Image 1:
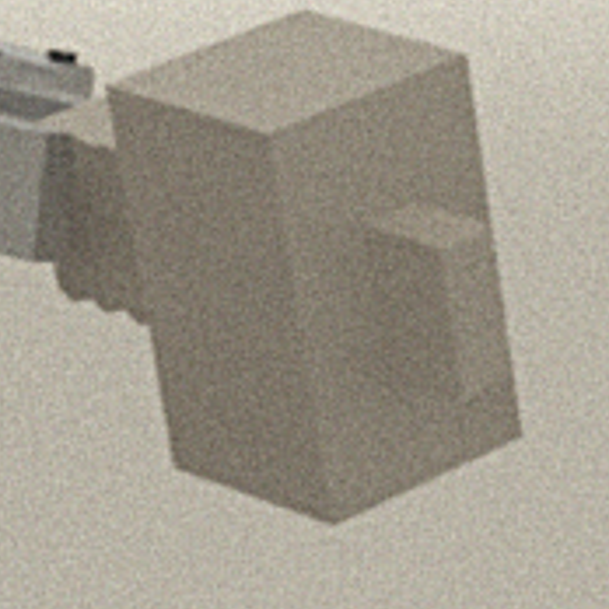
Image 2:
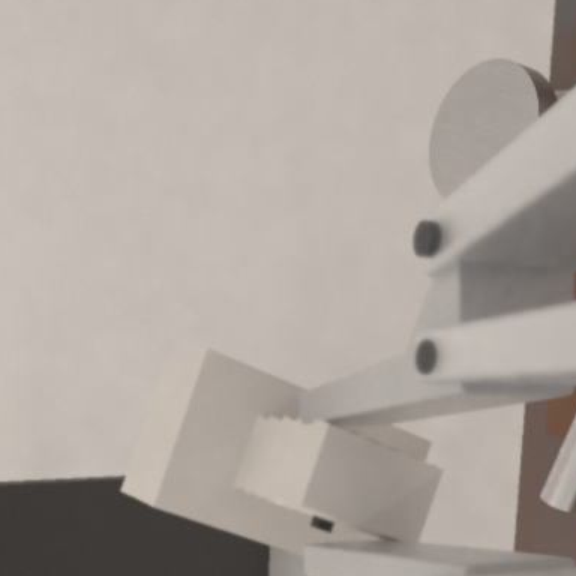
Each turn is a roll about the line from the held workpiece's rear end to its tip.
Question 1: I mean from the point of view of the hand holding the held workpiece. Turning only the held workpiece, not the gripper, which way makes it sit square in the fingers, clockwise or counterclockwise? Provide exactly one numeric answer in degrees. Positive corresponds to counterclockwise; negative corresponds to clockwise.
20
